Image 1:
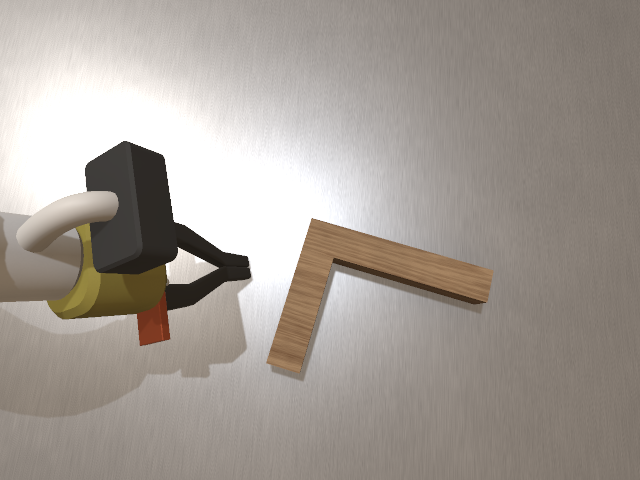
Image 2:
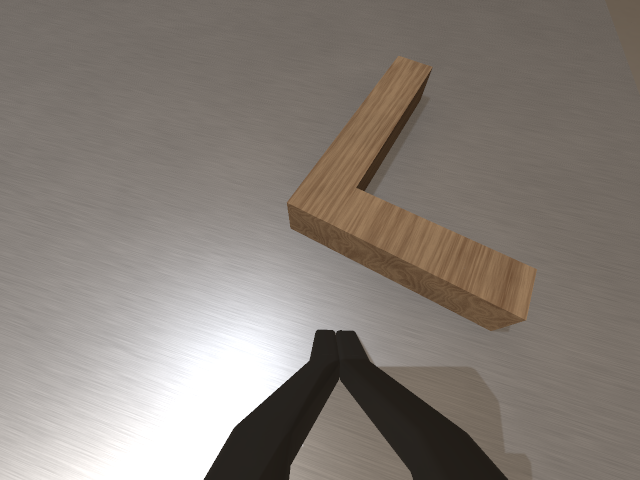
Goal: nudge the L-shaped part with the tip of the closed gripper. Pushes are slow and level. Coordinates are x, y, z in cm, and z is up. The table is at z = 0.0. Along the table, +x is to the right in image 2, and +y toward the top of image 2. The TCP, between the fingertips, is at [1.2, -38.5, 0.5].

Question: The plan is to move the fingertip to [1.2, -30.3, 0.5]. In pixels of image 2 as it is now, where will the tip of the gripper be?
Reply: [330, 200]

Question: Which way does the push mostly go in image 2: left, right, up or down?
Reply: up

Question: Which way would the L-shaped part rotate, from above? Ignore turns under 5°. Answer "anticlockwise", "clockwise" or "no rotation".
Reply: clockwise
